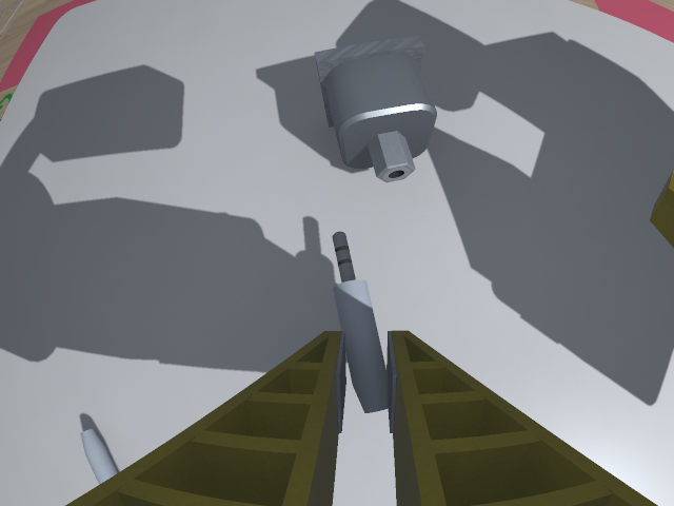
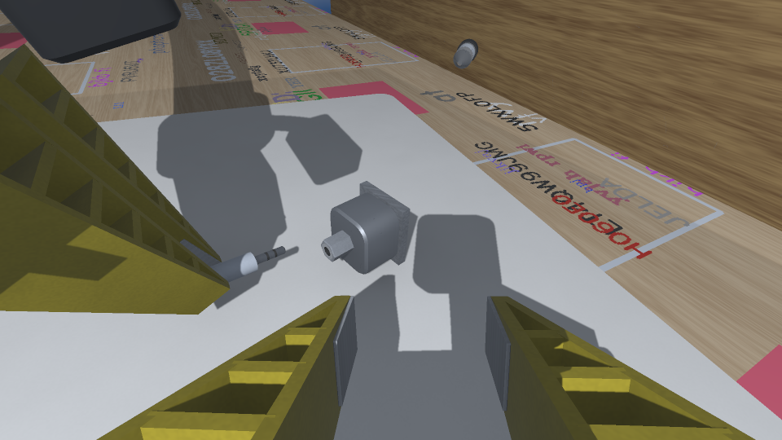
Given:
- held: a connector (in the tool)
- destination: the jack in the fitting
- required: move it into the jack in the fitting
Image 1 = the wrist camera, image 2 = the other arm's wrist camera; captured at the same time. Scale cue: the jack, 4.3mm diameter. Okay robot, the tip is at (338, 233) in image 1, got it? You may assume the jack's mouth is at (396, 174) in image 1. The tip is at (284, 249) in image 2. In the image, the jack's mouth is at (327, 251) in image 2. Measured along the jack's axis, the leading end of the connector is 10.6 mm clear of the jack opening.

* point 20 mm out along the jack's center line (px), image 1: (417, 249)
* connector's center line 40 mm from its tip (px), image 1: (372, 393)
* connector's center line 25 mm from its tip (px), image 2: (225, 272)
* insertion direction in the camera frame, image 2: [0.73, -0.40, 0.55]
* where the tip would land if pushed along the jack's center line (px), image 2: (305, 238)
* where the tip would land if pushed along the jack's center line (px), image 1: (330, 195)

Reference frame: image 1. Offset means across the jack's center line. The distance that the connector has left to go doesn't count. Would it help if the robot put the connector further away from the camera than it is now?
No

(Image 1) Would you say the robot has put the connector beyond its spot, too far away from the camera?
Yes

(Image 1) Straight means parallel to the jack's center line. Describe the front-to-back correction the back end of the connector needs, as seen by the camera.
Leaning away from the camera

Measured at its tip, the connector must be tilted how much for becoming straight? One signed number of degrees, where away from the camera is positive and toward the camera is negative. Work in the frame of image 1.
-7.1°

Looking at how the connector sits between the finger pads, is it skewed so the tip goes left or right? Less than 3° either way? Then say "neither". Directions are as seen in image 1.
left

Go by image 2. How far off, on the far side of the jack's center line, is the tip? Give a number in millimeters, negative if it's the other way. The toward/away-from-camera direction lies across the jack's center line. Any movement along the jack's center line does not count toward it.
15.8

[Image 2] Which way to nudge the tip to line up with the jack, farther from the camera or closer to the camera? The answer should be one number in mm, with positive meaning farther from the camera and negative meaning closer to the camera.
-15.8
